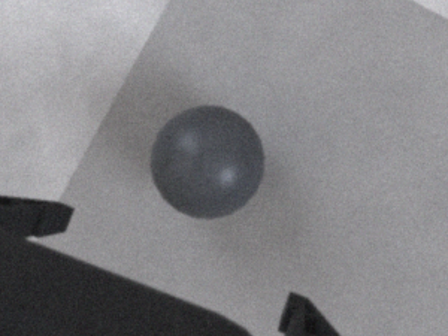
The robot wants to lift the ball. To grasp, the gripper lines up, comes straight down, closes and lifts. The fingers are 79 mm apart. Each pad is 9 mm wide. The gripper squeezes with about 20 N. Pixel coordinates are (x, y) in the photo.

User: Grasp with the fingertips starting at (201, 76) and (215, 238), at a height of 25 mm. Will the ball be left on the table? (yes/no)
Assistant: no
